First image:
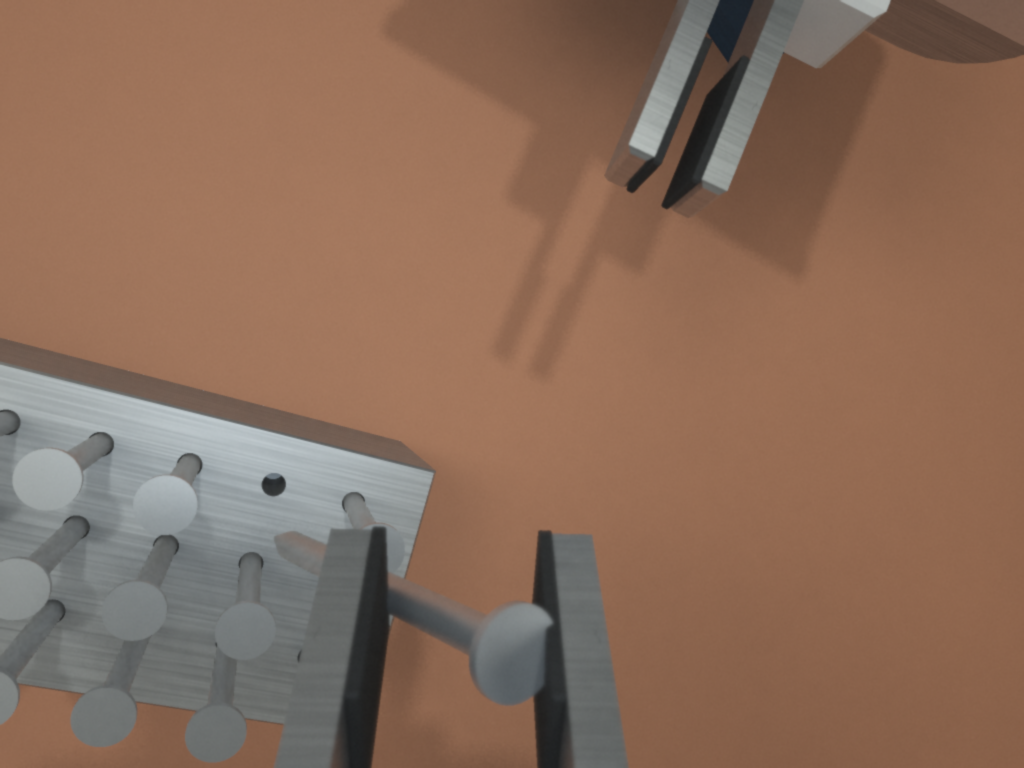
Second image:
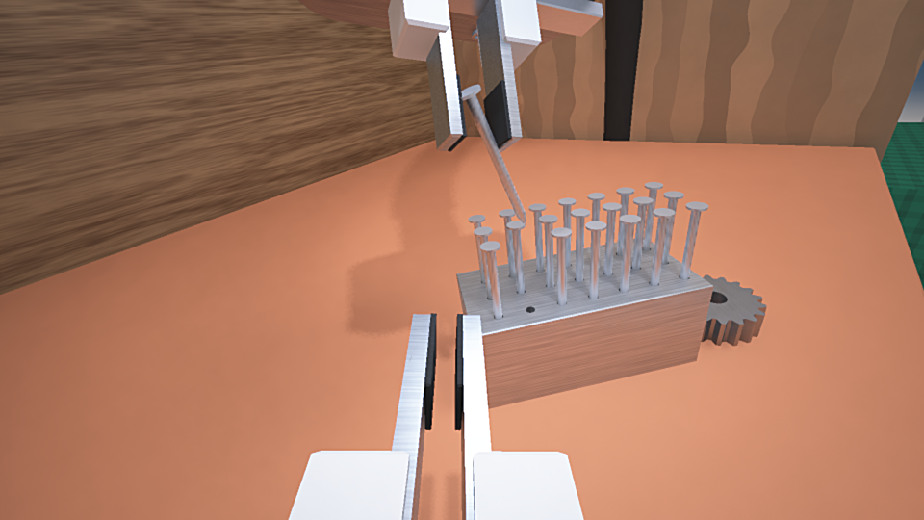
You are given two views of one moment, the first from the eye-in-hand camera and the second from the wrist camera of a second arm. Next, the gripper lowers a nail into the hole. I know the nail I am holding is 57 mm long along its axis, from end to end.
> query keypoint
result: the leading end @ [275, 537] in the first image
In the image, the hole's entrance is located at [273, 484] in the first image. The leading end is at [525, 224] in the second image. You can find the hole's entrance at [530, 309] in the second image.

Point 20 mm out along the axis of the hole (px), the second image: [528, 273]
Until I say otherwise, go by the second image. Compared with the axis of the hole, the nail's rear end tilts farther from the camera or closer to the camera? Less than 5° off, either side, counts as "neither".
Closer
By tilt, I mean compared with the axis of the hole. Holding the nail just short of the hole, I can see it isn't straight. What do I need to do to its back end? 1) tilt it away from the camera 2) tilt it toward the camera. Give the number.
1
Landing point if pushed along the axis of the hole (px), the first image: [273, 483]
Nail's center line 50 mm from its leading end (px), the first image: [474, 633]
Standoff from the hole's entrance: 43.7 mm
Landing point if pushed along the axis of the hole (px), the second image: [530, 310]
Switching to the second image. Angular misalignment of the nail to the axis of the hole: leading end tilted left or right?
Right
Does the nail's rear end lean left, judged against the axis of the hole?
Yes
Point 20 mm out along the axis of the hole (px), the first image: [274, 505]
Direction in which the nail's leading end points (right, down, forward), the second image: [0.41, 0.70, 0.58]
